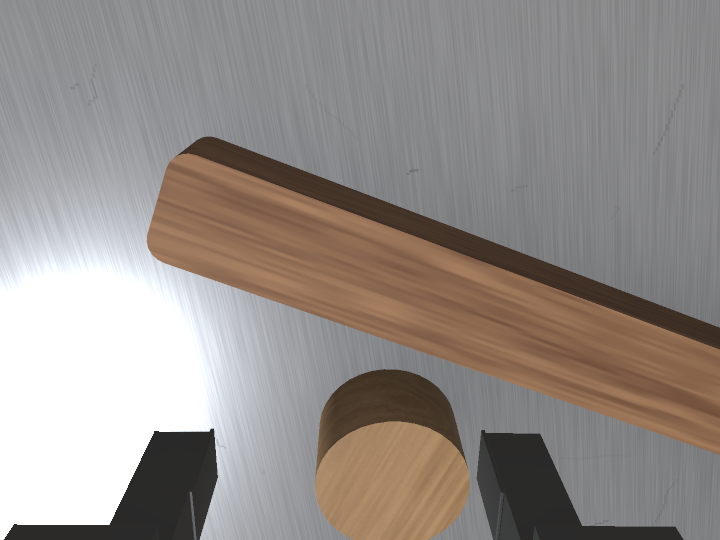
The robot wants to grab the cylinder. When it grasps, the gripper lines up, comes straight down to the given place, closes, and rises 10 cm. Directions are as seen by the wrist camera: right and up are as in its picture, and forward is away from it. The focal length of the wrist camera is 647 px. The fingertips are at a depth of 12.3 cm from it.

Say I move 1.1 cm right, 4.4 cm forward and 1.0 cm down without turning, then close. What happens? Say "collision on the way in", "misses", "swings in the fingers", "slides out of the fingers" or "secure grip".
secure grip

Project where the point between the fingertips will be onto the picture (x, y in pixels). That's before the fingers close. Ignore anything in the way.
(394, 444)

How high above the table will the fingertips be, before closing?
0.8 cm

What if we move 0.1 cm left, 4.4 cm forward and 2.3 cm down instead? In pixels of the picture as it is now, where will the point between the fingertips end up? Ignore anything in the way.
(345, 495)

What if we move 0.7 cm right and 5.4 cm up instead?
(385, 168)

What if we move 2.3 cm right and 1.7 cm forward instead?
(454, 431)

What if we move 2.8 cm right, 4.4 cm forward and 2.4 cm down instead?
(459, 498)

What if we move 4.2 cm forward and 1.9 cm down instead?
(350, 480)
